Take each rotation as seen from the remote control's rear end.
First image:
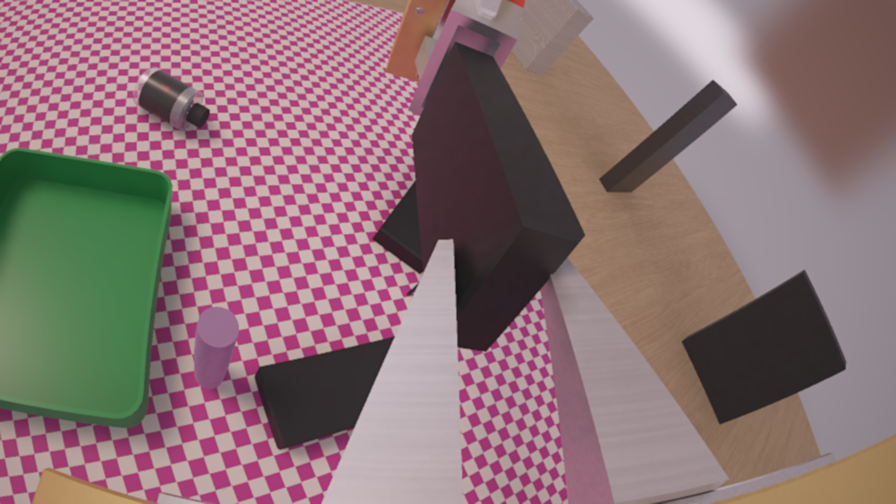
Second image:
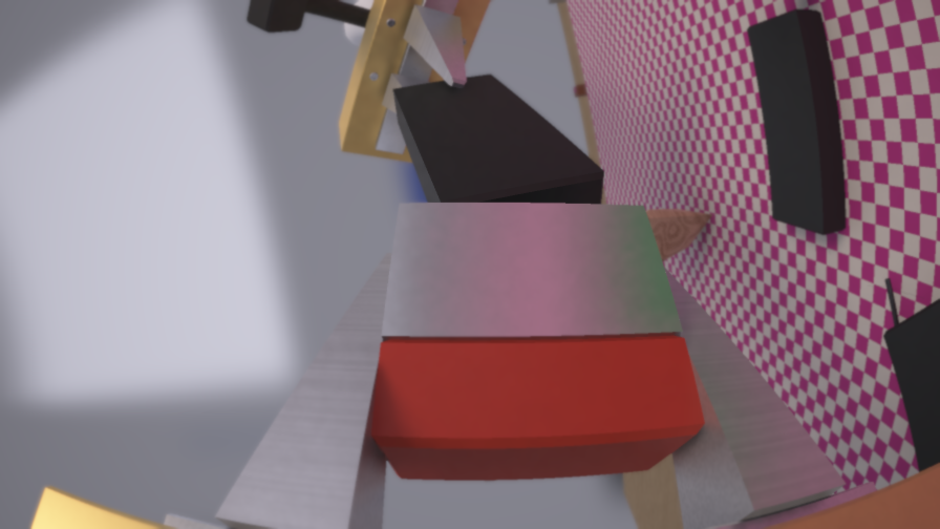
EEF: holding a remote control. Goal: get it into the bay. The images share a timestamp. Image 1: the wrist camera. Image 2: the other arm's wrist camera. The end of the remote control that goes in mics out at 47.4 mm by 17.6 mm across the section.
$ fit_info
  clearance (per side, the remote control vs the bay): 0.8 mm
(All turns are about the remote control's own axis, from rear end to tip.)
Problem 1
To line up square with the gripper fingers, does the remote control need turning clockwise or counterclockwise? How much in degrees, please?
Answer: Counterclockwise, 24°

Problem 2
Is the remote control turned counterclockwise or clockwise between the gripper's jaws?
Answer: Clockwise

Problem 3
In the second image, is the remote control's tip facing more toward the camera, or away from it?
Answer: Toward
